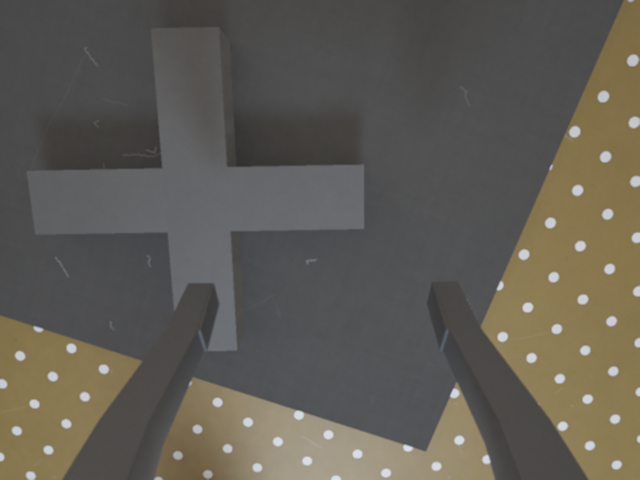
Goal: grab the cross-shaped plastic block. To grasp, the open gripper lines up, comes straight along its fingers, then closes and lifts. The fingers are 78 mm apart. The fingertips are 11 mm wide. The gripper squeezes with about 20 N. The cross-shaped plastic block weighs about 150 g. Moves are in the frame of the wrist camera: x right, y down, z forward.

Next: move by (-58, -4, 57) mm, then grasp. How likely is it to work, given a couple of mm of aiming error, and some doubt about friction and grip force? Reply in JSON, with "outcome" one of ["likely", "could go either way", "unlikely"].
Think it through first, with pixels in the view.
Open fingertips: (134, 270) and (285, 269)
Their height above the table: 9 mm
Way in: clear.
The fingers overlap it by 17 mm from their tips.
Width at the pads: 29 mm
Once gripped, the pads press on it head-on.
Weight: about 150 g
Center of mass: (203, 198)
The pads can hold that.
Answer: {"outcome": "likely"}

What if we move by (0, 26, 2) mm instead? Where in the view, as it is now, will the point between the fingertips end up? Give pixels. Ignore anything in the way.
(322, 361)

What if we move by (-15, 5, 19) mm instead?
(286, 299)

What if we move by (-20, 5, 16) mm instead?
(273, 299)

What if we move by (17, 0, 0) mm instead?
(367, 293)
